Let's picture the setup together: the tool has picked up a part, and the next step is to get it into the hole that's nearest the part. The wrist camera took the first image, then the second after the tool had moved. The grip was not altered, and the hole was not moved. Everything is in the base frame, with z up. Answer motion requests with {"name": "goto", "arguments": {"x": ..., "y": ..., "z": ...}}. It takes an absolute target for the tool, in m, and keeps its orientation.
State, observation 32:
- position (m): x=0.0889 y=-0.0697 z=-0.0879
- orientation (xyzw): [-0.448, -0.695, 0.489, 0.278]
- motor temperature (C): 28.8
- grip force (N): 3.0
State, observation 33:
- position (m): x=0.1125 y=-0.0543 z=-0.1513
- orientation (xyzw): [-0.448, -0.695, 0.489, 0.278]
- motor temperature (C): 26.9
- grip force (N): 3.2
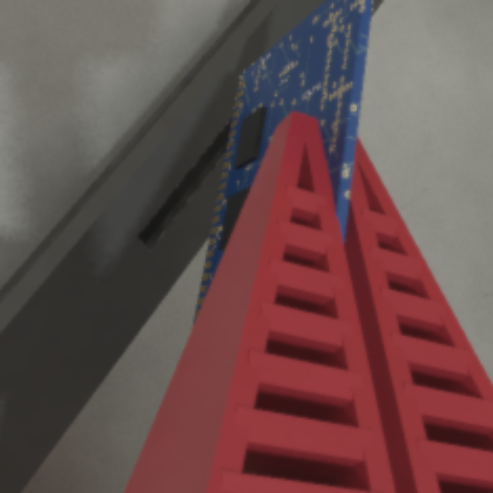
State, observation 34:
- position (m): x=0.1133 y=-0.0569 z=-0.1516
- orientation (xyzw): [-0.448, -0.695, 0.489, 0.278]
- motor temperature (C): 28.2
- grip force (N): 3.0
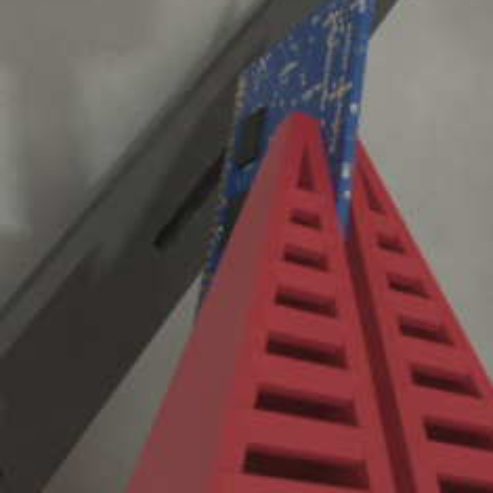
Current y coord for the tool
-0.0569

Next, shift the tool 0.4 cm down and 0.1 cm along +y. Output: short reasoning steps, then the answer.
Now at x=0.1133 y=-0.0569 z=-0.1516
Move by x=0.0000 y=0.0010 z=-0.0040
x: 0.1133 + 0.0000 = 0.1133
y: -0.0569 + 0.0010 = -0.0559
z: -0.1516 - 0.0040 = -0.1556
=> {"name": "goto", "arguments": {"x": 0.1133, "y": -0.0559, "z": -0.1556}}

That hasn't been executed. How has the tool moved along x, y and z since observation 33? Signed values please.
x=0.0008 y=-0.0026 z=-0.0003

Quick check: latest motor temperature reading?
28.2 C
